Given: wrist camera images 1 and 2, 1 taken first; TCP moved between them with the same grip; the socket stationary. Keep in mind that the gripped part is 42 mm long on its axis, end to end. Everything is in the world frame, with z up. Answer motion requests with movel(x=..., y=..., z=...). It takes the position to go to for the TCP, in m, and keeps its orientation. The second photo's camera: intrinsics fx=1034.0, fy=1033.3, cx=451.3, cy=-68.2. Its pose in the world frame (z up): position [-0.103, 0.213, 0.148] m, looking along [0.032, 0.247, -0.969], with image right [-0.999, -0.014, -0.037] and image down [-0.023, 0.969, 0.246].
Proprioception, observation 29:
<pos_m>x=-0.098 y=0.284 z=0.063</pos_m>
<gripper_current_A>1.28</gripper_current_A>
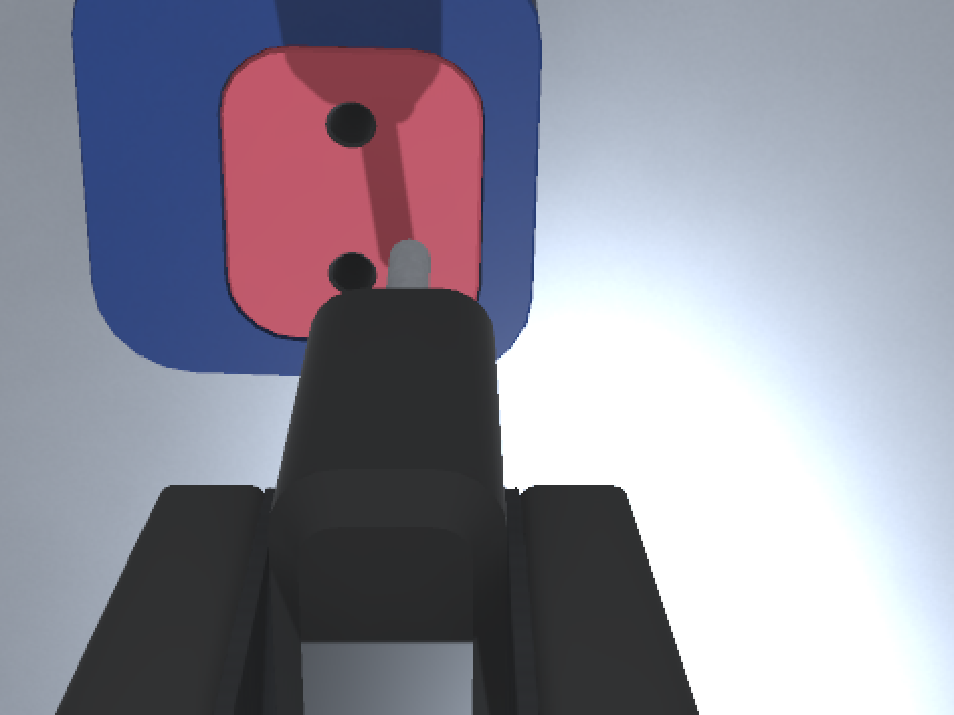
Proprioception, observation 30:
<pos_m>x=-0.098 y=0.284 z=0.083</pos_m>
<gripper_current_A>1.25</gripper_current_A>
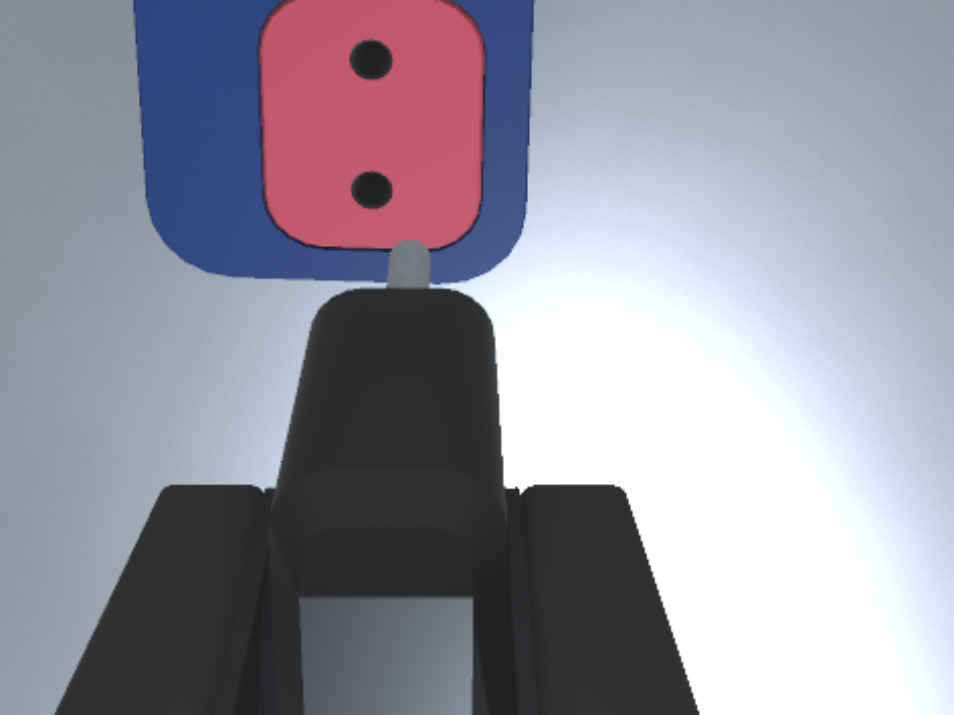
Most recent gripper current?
1.25 A

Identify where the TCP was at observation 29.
x=-0.098 y=0.284 z=0.063
